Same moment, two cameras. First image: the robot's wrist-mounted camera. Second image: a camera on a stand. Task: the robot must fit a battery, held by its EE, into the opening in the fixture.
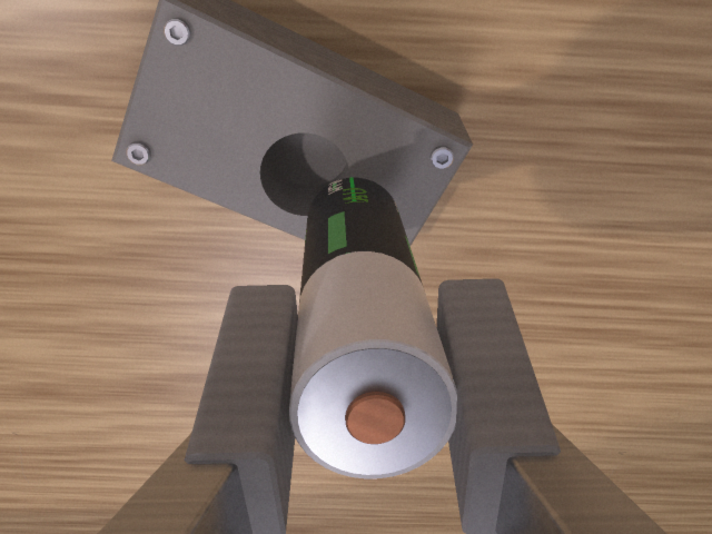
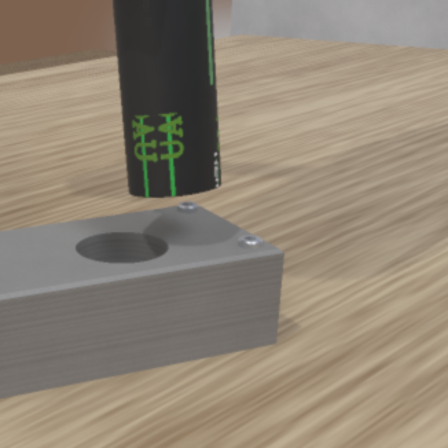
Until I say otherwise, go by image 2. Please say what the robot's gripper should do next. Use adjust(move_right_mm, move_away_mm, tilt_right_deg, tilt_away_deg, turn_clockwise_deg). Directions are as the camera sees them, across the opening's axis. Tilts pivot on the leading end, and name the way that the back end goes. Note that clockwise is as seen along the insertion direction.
adjust(-11.8, -5.3, 5, -6, 0)
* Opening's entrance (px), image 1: (305, 176)
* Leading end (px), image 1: (353, 221)
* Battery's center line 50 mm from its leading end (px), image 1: (365, 332)
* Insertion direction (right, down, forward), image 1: [-0.01, -0.53, 0.85]
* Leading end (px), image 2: (174, 189)
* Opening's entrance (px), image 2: (121, 247)
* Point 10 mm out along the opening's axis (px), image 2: (122, 205)
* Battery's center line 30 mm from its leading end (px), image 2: (165, 52)
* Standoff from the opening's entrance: 12 mm
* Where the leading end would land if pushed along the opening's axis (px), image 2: (173, 239)
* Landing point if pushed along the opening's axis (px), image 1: (352, 198)

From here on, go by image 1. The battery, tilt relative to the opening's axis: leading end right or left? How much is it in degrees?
Left, 1 degree

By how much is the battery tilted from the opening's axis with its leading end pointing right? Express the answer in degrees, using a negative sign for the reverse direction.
-1
